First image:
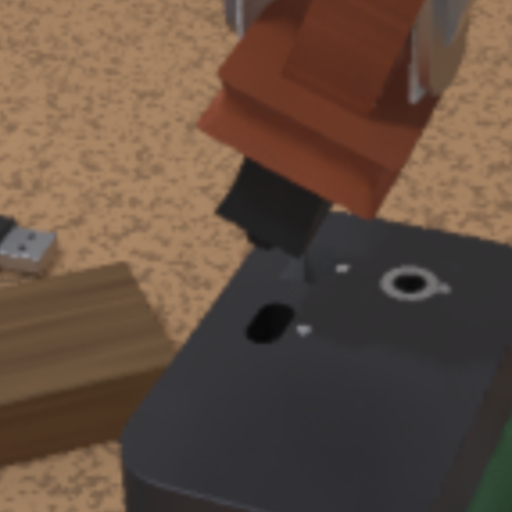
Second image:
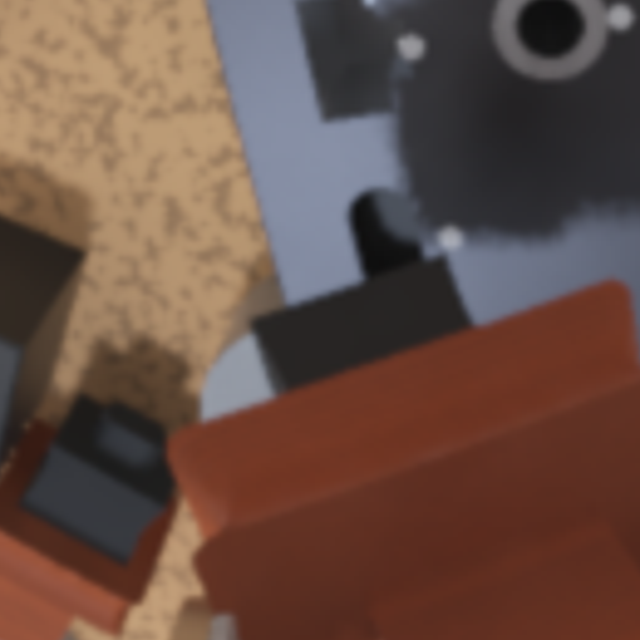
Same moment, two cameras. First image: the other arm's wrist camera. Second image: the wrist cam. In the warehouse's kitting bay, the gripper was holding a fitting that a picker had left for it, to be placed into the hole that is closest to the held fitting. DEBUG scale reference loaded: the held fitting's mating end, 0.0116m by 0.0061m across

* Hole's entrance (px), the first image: [270, 323]
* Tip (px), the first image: [267, 227]
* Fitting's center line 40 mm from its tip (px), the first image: [356, 36]
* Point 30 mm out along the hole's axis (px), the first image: [266, 168]
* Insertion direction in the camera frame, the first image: [0.06, 0.80, 0.60]
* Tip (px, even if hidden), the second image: [359, 357]
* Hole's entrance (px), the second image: [387, 244]
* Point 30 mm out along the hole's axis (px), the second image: [338, 439]
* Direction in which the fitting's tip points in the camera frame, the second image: [-0.34, -0.33, 0.88]
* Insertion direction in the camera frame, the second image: [0.05, -0.37, 0.93]
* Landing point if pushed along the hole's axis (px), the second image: [387, 244]
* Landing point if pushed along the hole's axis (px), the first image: [270, 323]
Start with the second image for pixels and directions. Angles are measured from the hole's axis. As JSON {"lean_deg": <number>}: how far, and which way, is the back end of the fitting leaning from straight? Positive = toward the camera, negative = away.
{"lean_deg": 7}
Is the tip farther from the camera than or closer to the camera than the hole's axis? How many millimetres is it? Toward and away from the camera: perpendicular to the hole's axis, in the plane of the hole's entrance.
0.0 mm
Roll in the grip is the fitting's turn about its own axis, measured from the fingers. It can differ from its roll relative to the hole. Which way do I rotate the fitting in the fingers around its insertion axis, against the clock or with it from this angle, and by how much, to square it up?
With the clock, 11°
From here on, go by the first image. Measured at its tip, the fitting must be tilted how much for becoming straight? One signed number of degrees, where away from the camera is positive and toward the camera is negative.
-11°
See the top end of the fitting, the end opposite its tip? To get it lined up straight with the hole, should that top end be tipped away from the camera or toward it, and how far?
Away from the camera, 11 degrees.
